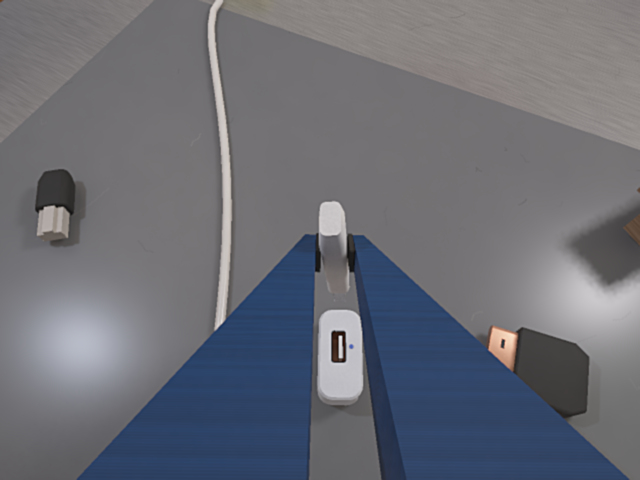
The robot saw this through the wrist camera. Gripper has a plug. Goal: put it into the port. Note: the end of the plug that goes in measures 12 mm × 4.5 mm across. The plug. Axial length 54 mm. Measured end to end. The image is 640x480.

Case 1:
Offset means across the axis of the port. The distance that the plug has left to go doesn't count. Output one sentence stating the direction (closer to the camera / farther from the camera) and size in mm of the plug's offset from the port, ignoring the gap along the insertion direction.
The plug is 16.9 mm farther from the camera.
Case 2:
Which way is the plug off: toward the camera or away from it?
Away from the camera, 16.9 mm.
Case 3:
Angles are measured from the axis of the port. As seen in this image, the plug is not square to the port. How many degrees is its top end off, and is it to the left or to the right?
6 degrees, to the left
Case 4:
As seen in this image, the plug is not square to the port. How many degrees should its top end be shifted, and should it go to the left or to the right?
6 degrees, to the right
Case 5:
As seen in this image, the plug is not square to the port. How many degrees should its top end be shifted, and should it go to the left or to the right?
6 degrees, to the right
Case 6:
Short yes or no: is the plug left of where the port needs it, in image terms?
Yes
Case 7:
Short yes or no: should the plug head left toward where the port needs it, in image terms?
No
